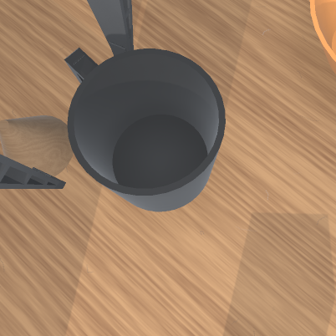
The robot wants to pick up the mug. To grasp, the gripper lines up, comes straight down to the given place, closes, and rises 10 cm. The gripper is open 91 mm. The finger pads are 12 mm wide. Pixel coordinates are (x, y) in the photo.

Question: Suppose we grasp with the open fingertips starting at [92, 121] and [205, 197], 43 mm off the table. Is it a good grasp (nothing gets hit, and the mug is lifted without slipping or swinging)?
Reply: Yes.
